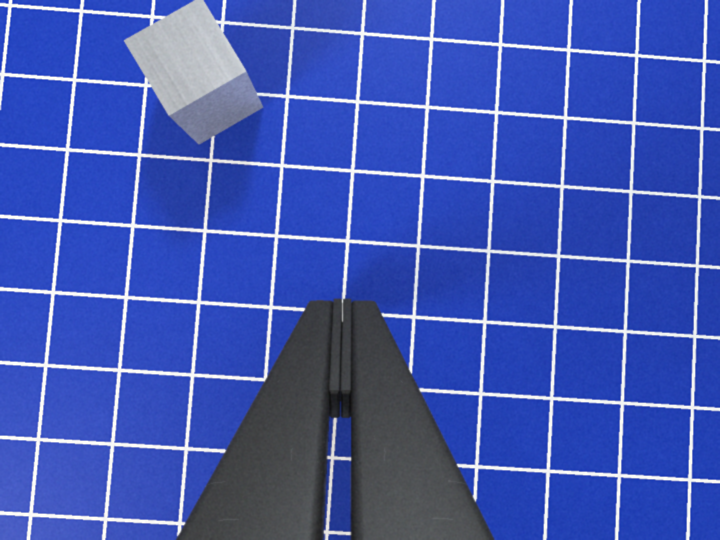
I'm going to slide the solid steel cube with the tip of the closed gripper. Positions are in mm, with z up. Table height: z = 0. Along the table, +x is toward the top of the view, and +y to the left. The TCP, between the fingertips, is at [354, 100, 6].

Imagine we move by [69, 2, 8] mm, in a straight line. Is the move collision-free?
Yes

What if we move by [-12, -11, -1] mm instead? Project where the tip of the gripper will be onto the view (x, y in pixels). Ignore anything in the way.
[382, 355]
